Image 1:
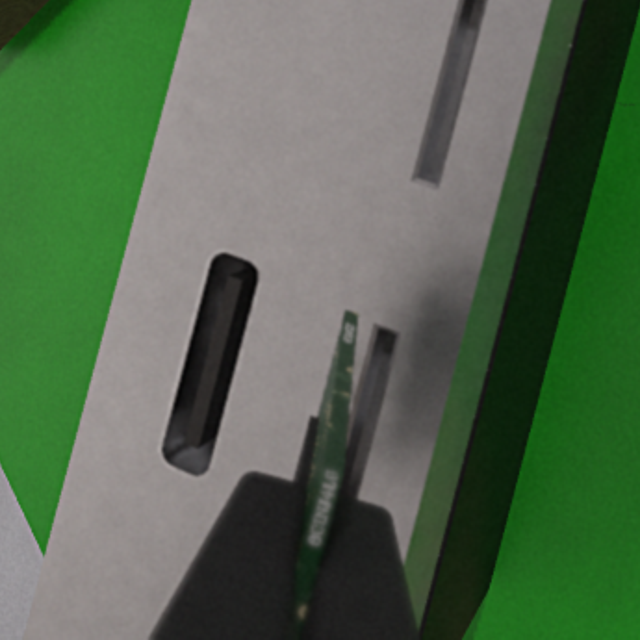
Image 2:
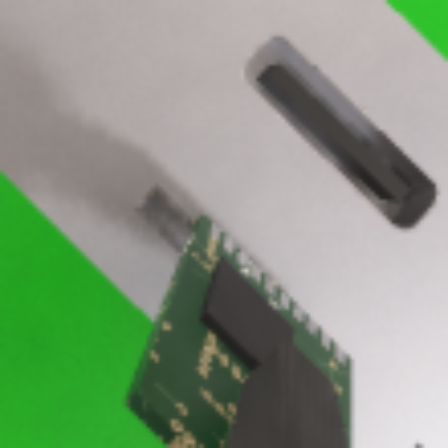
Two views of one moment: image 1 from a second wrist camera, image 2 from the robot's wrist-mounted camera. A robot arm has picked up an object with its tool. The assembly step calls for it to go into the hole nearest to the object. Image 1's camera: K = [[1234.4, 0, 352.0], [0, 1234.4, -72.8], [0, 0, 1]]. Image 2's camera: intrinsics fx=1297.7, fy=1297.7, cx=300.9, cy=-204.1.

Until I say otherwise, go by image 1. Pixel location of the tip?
(326,405)
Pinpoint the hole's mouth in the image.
(362,425)
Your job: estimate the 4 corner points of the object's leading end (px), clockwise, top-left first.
(345,308), (358,312), (308,503), (294,499)
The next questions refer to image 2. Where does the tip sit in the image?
(272,290)
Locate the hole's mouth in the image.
(220,270)
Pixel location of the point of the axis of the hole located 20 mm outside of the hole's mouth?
(243,289)
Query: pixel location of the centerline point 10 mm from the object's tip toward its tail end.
(266,325)
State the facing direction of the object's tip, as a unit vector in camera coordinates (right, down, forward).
[0.03, 0.03, 1.00]
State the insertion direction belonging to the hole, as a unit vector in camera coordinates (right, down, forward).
[-0.17, 0.26, 0.95]
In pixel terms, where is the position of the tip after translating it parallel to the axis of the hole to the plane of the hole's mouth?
(259,281)
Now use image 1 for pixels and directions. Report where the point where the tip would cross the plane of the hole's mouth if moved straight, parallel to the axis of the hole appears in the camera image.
(354,384)
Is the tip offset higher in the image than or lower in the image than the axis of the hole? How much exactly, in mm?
4.5 mm higher
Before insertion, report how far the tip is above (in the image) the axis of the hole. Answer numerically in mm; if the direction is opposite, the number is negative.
+4.5
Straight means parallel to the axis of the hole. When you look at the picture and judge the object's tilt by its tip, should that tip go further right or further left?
The tip should go further right.
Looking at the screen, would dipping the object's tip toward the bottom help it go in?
Yes
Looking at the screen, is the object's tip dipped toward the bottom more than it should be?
No
